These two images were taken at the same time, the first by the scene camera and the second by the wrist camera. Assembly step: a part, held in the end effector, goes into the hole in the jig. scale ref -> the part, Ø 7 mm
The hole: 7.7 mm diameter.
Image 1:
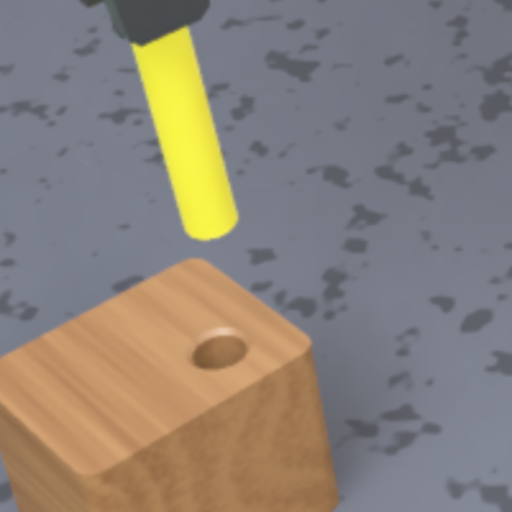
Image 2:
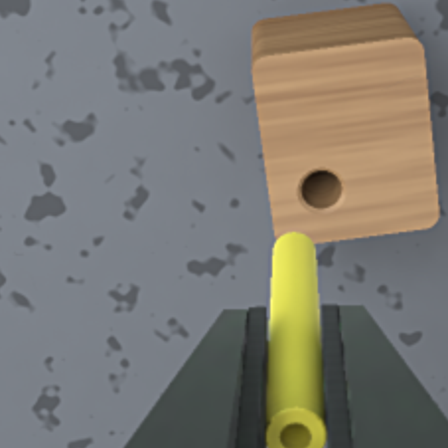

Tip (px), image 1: (211, 221)
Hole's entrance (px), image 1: (218, 348)
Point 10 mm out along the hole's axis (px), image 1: (207, 293)
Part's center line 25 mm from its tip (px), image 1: (169, 71)
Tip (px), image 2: (294, 252)
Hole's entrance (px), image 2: (321, 191)
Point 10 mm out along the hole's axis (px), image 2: (325, 211)
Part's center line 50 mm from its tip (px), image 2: (295, 404)
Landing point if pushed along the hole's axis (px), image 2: (288, 194)
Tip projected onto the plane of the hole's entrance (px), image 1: (242, 368)
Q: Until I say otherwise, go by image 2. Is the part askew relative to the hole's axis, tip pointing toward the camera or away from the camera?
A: Away
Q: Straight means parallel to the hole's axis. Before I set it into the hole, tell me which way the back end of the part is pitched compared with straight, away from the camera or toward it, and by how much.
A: Toward the camera by 4°
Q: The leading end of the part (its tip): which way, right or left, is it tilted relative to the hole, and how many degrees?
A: Right, 2°
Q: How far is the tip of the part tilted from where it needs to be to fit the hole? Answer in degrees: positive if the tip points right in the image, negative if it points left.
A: +2°
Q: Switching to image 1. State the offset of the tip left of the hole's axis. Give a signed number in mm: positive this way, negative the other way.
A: -3
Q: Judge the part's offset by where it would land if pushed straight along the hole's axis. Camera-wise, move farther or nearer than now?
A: Farther
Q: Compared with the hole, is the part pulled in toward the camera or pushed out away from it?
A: Pulled in
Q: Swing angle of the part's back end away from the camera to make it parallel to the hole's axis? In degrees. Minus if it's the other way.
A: 3
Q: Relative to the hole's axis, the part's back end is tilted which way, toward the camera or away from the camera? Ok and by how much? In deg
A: Toward, 3°
